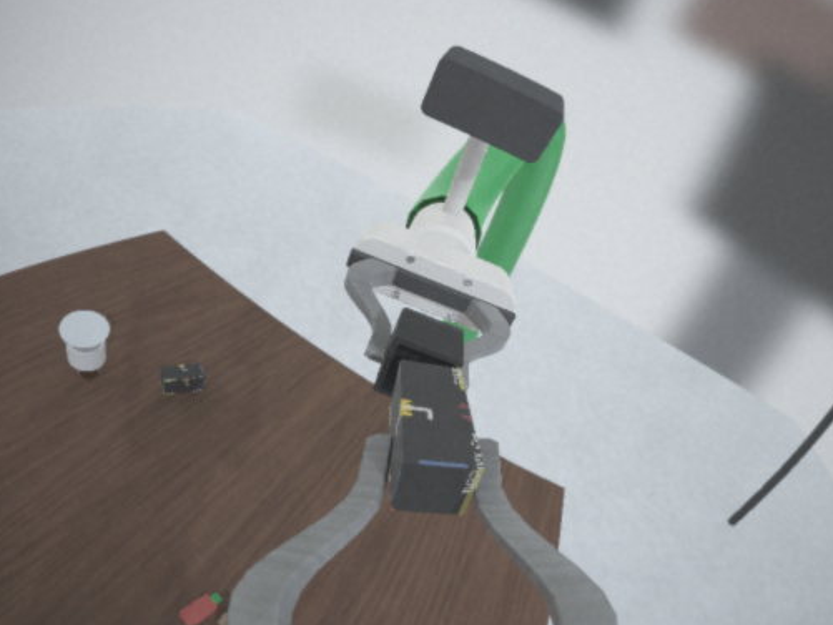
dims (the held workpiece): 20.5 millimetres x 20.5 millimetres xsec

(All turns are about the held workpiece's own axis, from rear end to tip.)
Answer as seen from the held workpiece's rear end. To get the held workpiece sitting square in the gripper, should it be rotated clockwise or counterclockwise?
Counterclockwise
